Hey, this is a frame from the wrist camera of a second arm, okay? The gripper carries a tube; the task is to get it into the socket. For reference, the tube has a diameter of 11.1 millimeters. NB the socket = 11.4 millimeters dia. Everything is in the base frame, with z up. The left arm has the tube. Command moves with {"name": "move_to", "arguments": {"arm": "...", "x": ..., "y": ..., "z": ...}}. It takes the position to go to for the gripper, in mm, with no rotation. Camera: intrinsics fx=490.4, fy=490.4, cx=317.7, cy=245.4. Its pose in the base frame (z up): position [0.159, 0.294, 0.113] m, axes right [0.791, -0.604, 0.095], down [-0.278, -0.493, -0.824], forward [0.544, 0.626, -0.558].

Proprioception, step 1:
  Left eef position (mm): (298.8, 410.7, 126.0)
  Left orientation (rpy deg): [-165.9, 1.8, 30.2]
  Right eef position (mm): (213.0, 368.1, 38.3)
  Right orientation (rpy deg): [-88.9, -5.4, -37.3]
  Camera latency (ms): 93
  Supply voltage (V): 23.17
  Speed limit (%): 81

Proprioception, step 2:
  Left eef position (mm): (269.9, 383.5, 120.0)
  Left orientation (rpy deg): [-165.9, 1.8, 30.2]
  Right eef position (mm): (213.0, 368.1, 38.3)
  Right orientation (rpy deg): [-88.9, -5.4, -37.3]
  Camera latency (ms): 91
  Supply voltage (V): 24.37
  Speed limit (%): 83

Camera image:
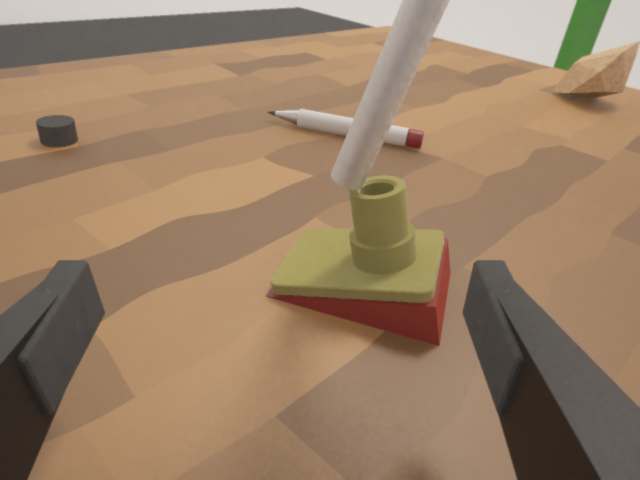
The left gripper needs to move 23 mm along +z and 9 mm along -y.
{"name": "move_to", "arguments": {"arm": "left", "x": 269.9, "y": 374.5, "z": 143.0}}
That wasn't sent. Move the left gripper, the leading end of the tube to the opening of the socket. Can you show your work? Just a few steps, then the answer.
Now at (269.9, 383.5, 120.0)
Move by (9.0, -5.1, -2.3)
x: 269.9 + 9.0 = 278.9
y: 383.5 - 5.1 = 378.4
z: 120.0 - 2.3 = 117.7
So: {"name": "move_to", "arguments": {"arm": "left", "x": 278.9, "y": 378.4, "z": 117.7}}
